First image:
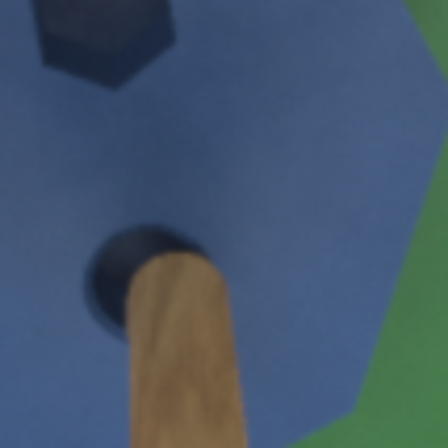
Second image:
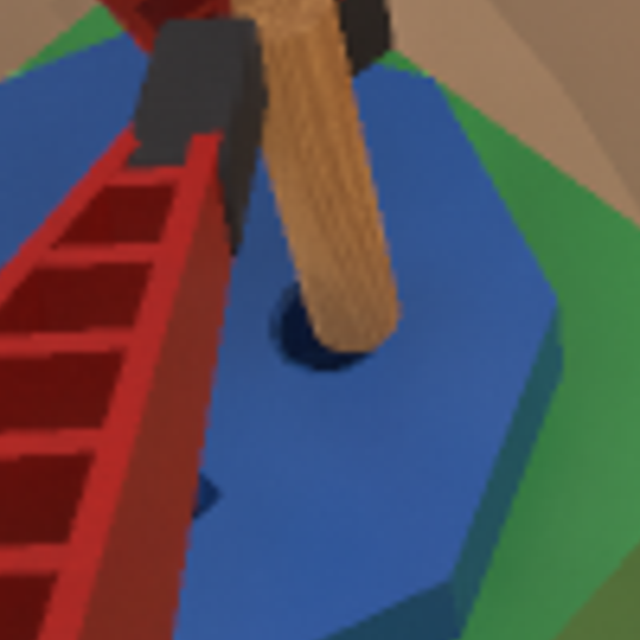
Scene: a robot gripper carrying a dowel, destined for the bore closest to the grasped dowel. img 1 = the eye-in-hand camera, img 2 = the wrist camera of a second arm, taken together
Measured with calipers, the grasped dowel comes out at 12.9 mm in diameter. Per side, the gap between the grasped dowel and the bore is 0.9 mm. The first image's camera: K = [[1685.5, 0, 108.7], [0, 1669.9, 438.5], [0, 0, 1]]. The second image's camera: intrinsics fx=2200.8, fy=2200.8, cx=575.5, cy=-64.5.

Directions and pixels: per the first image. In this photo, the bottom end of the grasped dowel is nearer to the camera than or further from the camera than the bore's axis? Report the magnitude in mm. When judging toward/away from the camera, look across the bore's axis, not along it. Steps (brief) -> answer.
The first image: tip at (178, 298), bore at (149, 286)
The second image: tip at (355, 312), bore at (328, 321)
Let g be the gap along the axis, d the offset away from the first image's camera, and s the offset to the right in the first image
s ≈ 3.5 mm
In the first image it looks 2.0 mm out along the axis: 0.39 g + 0.92 d - 0.02 s = 2.0
In the second image it looks 0.3 mm out along the axis: 0.5 g - 0.74 d + 0.44 s = 0.3
Solving: g = 0.5 mm, d = 2.0 mm
Final answer: 2.0 mm further
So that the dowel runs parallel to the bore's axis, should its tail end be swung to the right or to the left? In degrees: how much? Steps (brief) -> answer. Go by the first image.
Tip at (178, 298)
30 mm back along its center line: (185, 407)
If it were straight, that would be at (192, 401)
The difference has a component of 8.2 px to the left
At about 8.76 px/mm, that's 8.2 / 8.76 = 0.9 mm
Its tail end leans asin(0.9 / 30) = 2° that way, so its tip points to the right
Final answer: 2° right
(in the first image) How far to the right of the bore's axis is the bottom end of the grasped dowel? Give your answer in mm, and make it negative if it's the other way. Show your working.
Tip at (178, 298), bore at (149, 286)
Gap along the axis ≈ 0.4 mm
Pushed straight in, it lands at (178, 296)
Its miss has a component of 27.4 px to the right
Scale that way ≈ 7.71 px/mm
Offset = 27.4 / 7.71 = 3.6 mm
Final answer: 3.6
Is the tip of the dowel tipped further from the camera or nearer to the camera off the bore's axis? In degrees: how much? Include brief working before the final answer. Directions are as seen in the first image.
If it were straight, the dowel would be seen about 23° from end-on
It's seen about 25° from end-on
Its tail end leans 25 - 23 = 2° further from the camera, so its tip points nearer to the camera
Final answer: 2° nearer
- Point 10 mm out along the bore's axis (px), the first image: (152, 317)
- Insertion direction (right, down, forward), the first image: [-0.02, -0.47, 0.88]
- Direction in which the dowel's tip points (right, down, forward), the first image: [0.01, -0.50, 0.87]
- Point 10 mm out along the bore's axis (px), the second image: (319, 286)
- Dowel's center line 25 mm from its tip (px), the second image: (334, 227)
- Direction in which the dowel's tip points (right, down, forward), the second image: [0.04, 0.60, 0.80]
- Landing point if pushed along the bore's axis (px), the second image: (355, 314)
